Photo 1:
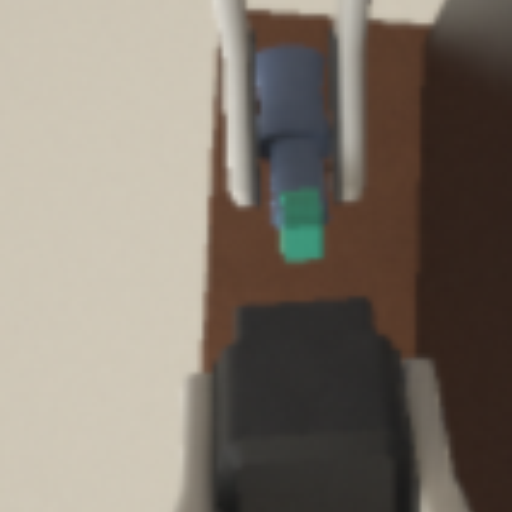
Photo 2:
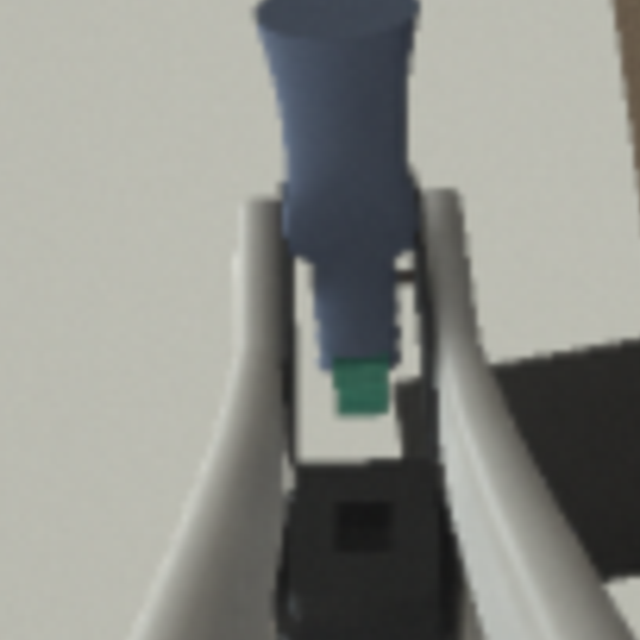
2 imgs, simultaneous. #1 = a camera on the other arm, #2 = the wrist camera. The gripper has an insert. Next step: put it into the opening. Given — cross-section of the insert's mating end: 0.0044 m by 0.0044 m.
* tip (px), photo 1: (303, 244)
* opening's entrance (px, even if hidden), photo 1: (306, 356)
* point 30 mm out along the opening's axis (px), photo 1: (296, 204)
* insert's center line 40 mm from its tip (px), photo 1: (290, 88)
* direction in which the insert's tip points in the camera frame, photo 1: [0.04, 0.60, -0.80]
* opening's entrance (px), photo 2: (364, 526)
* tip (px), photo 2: (362, 394)
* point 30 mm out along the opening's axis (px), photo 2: (353, 363)
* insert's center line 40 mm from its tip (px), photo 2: (342, 92)
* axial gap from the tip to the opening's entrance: 22.9 mm
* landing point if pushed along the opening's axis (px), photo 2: (369, 515)
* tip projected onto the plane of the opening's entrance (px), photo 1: (312, 364)
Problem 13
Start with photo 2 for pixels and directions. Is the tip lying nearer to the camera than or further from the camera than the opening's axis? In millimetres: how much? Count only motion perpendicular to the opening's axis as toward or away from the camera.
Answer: further, 1.1 mm
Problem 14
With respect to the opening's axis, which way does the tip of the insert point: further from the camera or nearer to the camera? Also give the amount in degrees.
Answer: nearer, 1 degree
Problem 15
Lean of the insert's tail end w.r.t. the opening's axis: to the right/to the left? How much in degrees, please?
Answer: 0 degrees
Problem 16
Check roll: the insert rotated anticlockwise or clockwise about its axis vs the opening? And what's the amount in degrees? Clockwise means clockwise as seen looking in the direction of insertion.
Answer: Can't tell exactly from this view: somewhere between 11 degrees clockwise and 22 degrees anticlockwise. A closer look or another angle would help.
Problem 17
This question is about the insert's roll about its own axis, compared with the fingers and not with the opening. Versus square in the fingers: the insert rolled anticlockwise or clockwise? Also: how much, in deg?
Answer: Unclear from this view: probably between 17 degrees clockwise and 15 degrees anticlockwise. A closer look or another angle would help.
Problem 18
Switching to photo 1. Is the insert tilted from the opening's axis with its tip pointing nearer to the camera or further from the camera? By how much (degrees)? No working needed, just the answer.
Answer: nearer, 1 degree
